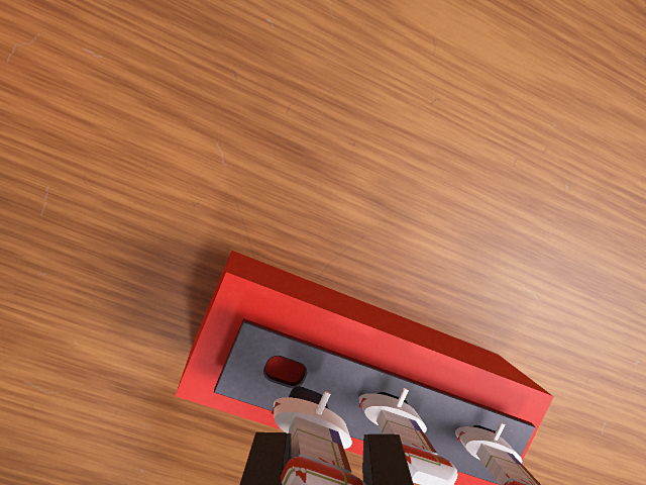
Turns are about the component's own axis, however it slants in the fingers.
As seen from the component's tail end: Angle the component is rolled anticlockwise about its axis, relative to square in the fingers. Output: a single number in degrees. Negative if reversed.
-24
